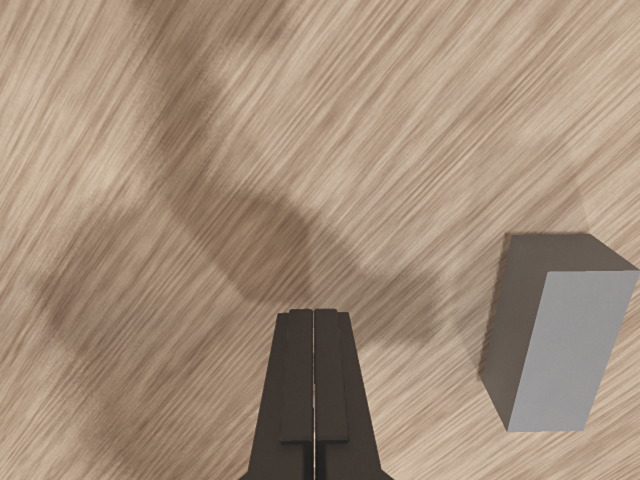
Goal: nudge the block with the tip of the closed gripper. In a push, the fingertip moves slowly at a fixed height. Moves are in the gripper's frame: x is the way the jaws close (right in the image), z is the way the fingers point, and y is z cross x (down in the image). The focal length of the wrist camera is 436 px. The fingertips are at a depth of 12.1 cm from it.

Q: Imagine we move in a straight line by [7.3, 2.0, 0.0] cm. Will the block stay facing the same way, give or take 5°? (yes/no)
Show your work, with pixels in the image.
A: The push goes from [313, 347] to [558, 398].
In the image, it goes mostly right.
The center of mass is at [548, 334]. Projected to the push's height, it's at [555, 344].
The push's line passes below the center of mass.
Pushing right, below the center of mass, turns it counterclockwise.
Answer: no

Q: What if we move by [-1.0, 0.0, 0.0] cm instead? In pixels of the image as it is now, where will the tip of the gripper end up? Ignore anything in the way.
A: [276, 348]

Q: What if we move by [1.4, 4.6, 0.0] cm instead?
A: [358, 460]

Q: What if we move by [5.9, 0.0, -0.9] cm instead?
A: [539, 368]
